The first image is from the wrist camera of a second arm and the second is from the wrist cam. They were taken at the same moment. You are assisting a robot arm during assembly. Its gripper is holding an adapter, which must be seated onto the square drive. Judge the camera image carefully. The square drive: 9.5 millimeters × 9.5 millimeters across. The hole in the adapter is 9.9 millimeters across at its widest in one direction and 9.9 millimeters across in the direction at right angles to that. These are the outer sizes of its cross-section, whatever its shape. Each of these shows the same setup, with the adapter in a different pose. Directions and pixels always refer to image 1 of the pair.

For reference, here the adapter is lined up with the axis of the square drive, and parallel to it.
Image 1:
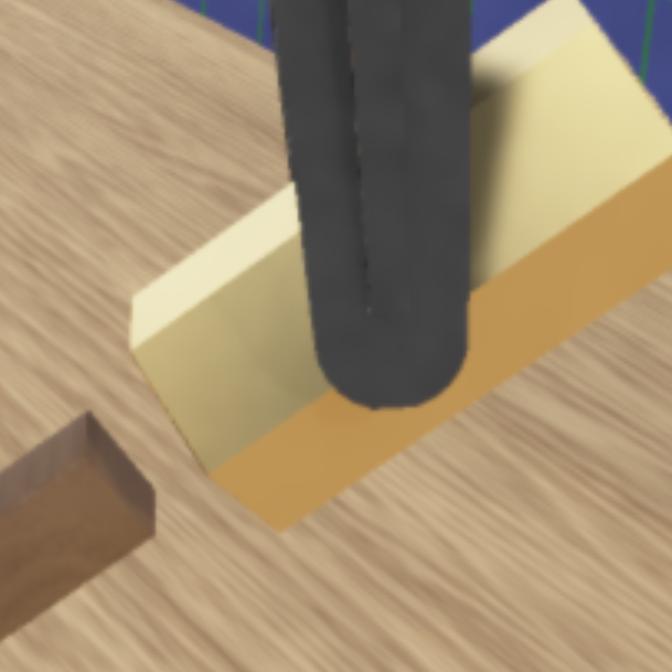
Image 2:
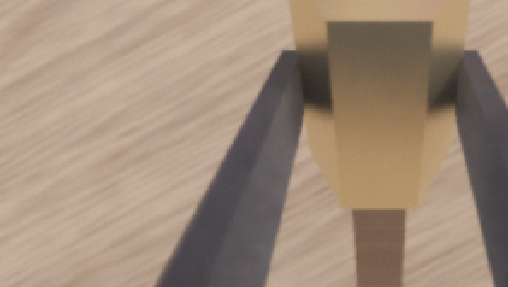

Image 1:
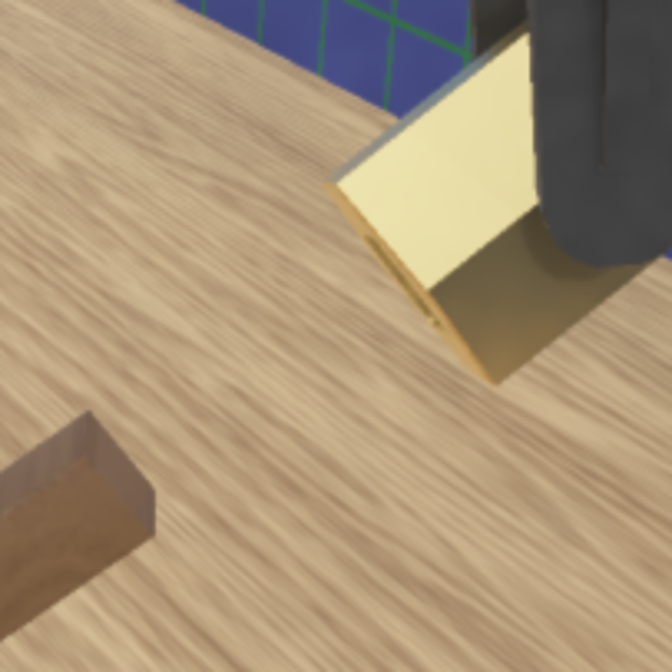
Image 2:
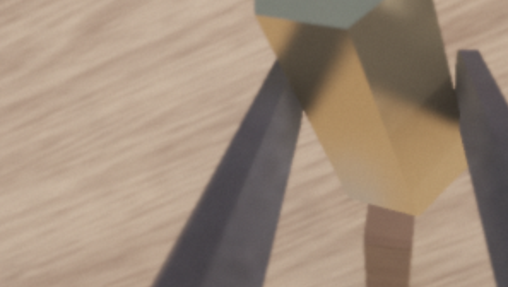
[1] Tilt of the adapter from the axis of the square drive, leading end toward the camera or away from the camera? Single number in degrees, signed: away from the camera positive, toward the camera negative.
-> -12
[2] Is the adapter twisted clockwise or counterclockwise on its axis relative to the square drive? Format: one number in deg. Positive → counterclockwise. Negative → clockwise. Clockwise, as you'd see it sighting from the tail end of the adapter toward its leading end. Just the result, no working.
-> -13
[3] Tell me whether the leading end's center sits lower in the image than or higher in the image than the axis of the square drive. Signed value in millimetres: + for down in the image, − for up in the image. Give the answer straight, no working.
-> 1
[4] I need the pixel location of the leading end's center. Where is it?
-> (404, 282)
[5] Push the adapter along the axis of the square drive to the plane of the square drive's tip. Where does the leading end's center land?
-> (119, 481)
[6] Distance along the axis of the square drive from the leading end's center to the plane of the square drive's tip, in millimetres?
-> 29 mm

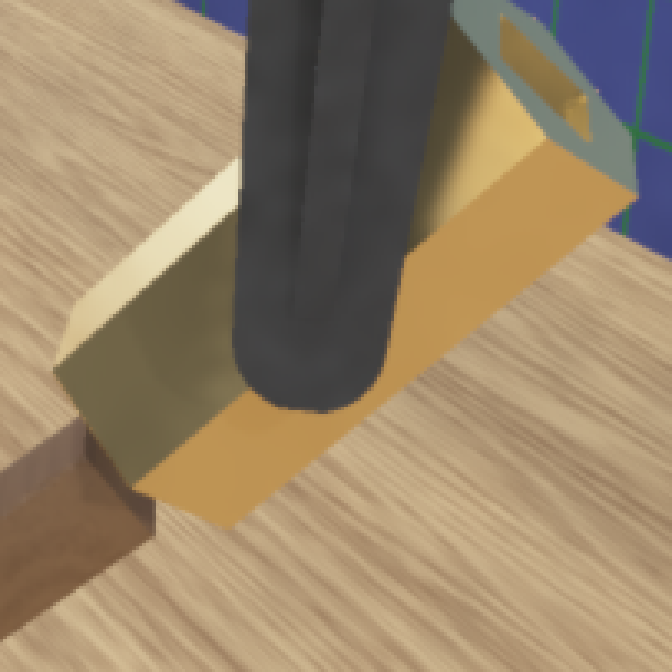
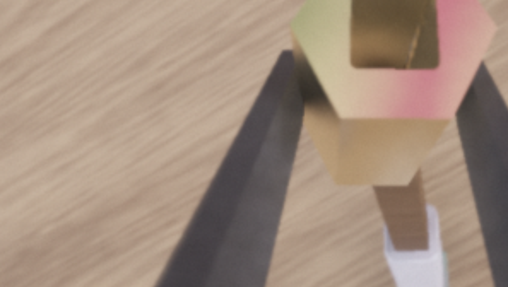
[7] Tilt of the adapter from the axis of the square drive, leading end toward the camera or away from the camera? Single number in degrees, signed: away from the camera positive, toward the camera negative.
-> 12
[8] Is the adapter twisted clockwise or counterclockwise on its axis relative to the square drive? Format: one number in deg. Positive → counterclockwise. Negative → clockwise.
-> 0
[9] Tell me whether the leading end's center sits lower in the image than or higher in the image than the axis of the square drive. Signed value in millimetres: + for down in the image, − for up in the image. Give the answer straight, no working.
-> -2
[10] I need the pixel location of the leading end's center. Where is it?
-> (147, 417)
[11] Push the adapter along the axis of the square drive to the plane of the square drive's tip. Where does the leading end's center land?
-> (106, 445)
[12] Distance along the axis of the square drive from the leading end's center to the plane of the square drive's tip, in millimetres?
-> 4 mm
